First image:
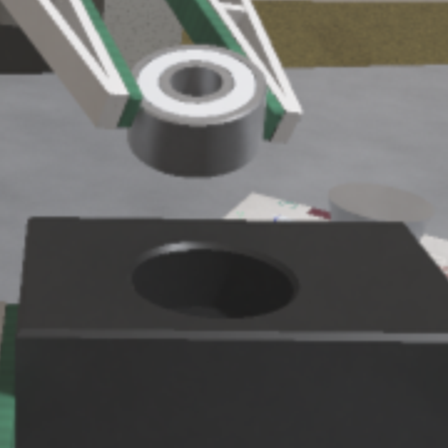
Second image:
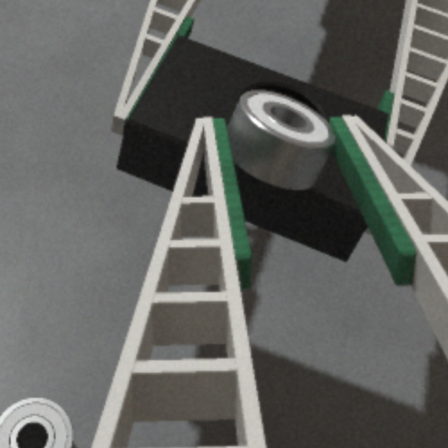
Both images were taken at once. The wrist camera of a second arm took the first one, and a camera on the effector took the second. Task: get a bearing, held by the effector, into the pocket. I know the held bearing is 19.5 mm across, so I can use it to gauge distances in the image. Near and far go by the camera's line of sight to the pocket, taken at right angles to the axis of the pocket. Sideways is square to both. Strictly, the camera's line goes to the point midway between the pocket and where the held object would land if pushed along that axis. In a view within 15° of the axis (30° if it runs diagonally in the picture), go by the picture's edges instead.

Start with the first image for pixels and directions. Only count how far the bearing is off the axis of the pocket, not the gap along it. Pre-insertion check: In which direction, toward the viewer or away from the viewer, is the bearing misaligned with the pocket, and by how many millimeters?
Away from the viewer, 24.4 mm
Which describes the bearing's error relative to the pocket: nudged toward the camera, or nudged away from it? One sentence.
It's nudged away from the camera.
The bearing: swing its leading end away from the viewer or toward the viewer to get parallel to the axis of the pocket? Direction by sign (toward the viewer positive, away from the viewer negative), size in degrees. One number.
19.7
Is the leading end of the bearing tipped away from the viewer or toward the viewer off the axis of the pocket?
Away
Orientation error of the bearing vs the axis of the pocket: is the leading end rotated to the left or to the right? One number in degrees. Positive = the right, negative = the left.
0.9
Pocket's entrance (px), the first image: [212, 277]
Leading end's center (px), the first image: [194, 134]
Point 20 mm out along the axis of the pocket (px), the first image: [223, 123]
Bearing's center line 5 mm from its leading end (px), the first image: [195, 106]
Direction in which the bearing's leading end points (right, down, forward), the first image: [0.04, 0.77, 0.63]
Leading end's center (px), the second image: [269, 157]
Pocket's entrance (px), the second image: [282, 114]
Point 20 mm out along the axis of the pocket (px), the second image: [308, 48]
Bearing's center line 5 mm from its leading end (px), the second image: [279, 136]
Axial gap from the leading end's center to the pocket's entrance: 10.6 mm
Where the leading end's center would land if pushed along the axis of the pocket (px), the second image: [255, 192]
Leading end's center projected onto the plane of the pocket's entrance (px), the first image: [189, 203]
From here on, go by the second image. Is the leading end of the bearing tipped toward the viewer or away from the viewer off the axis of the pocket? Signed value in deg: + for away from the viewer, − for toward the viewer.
-19.5
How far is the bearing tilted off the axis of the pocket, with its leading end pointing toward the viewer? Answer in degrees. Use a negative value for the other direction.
19.5
